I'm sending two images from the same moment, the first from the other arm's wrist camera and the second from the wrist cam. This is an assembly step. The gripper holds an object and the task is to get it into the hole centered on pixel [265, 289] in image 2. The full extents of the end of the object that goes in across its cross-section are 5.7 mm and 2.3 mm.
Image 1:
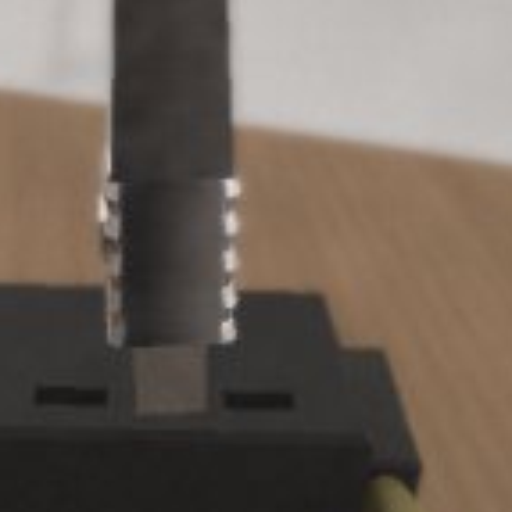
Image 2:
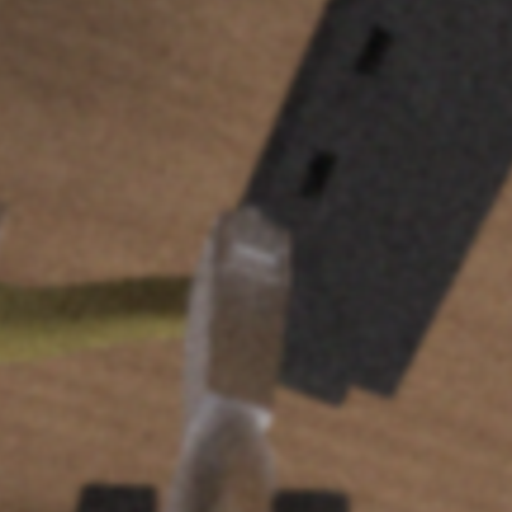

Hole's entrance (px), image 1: x=258, y=400
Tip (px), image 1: x=170, y=405
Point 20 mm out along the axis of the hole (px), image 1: x=281, y=193
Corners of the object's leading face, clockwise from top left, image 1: x=134, y=399, x=203, y=396, x=206, y=412, x=135, y=415
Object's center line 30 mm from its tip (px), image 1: x=168, y=53
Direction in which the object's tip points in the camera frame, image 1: [0.00, 0.90, 0.44]
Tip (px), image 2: x=244, y=228
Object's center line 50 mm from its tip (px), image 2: x=225, y=444
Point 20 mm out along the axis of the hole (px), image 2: x=258, y=374
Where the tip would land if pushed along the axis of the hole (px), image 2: x=245, y=216
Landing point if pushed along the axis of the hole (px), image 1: x=167, y=437
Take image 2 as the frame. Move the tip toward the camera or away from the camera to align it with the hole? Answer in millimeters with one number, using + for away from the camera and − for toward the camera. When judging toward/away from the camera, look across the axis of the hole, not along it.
+9.5
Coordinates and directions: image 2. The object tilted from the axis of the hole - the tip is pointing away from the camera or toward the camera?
Away
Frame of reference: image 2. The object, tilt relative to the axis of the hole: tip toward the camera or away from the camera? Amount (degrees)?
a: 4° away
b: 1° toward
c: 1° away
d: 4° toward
a
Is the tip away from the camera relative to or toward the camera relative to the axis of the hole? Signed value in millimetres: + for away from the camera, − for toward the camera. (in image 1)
-6.8
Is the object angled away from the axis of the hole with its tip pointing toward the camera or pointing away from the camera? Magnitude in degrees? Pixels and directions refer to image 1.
Away, 1°
